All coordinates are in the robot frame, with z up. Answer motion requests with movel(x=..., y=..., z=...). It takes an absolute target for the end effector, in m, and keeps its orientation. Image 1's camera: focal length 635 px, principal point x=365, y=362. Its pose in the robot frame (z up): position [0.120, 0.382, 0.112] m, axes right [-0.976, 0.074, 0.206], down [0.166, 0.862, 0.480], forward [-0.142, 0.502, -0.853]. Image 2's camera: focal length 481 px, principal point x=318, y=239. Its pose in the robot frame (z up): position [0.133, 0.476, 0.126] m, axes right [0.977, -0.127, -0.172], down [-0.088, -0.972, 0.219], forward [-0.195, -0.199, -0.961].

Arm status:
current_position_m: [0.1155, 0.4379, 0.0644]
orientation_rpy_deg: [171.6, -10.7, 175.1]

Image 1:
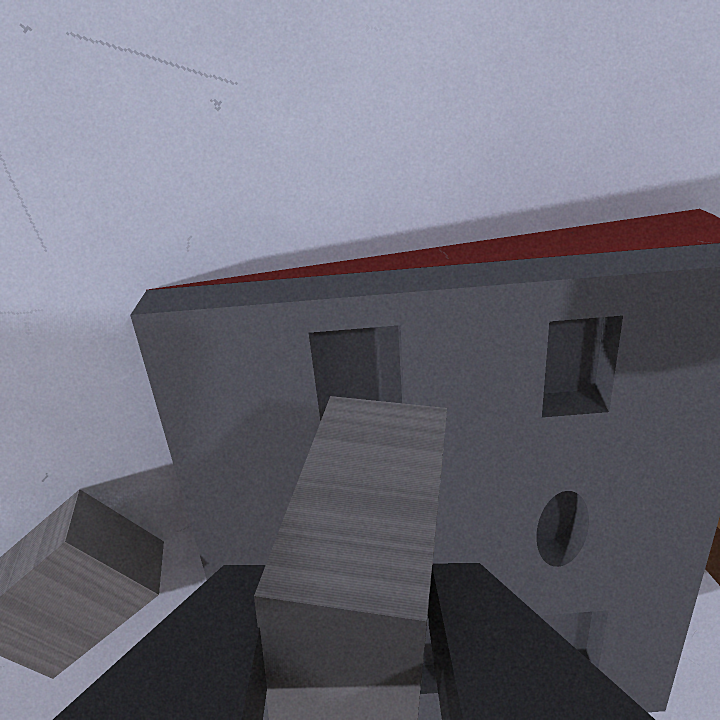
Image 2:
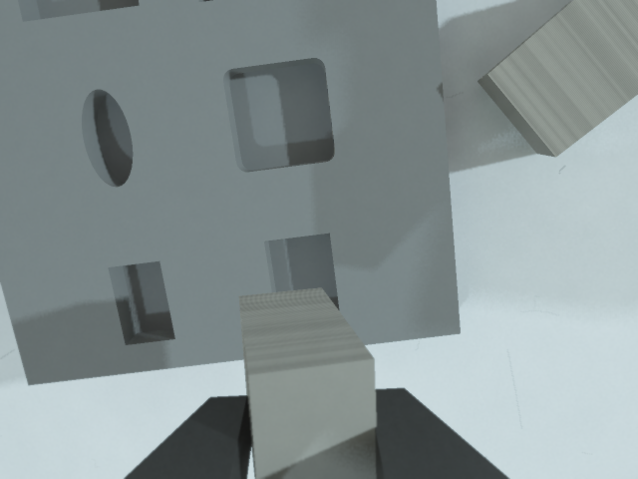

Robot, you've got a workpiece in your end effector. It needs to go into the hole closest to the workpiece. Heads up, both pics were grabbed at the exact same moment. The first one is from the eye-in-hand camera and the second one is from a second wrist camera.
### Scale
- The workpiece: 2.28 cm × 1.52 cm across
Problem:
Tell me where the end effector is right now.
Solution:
[0.1155, 0.4379, 0.0644]
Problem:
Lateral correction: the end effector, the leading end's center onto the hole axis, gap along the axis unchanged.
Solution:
movel(x=0.1186, y=0.4418, z=0.0638)
